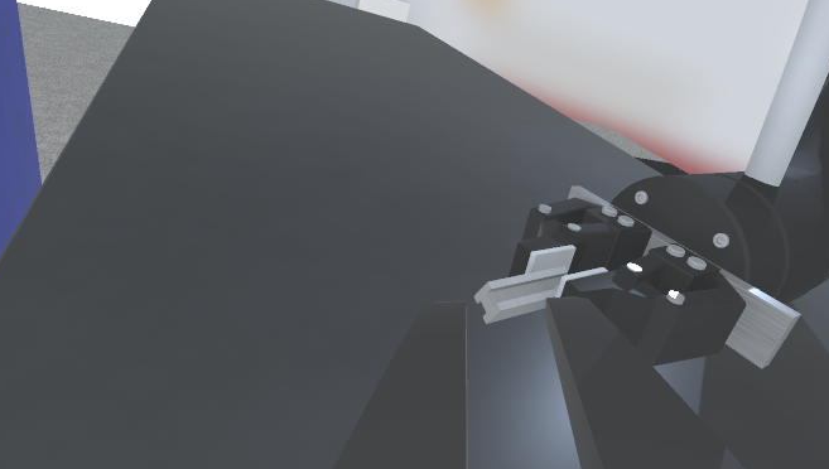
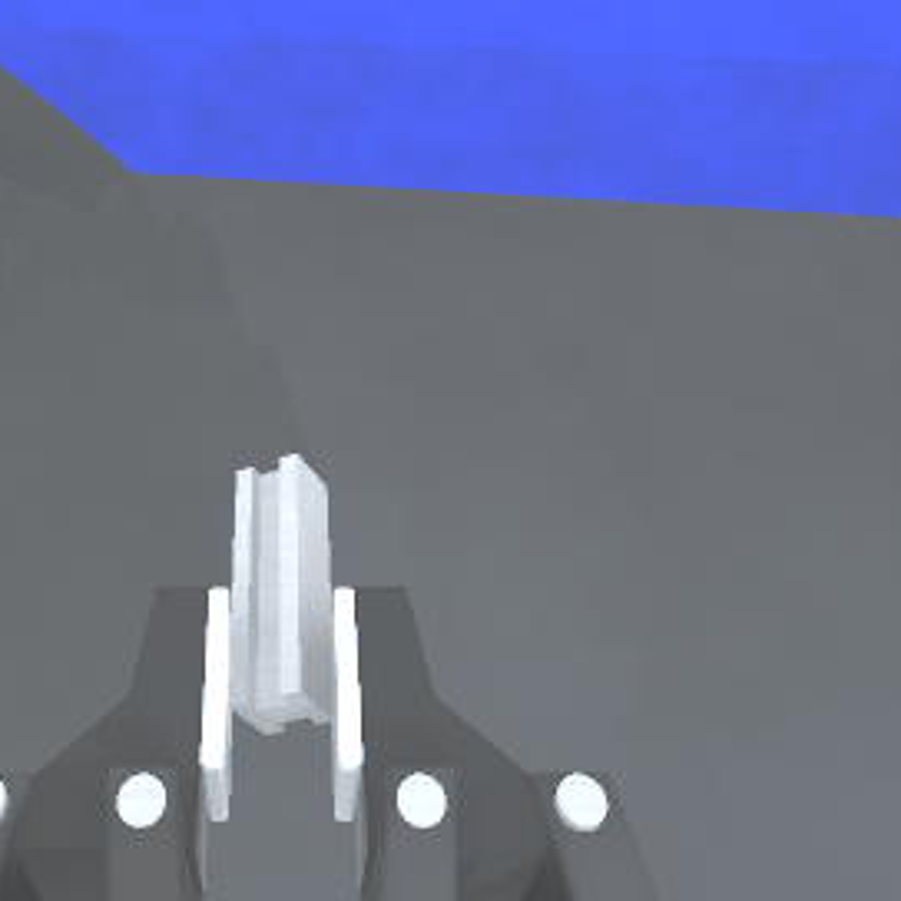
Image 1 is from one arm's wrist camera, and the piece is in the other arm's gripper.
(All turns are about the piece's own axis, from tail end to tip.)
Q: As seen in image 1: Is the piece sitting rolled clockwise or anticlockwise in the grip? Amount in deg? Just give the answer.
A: Clockwise, 27.9°
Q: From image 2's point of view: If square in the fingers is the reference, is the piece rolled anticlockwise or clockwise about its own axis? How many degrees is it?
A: Anticlockwise, 27.9°
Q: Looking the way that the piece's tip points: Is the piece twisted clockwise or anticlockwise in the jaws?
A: Anticlockwise
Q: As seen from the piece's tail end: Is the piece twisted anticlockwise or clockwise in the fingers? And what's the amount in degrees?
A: Anticlockwise, 27.9°
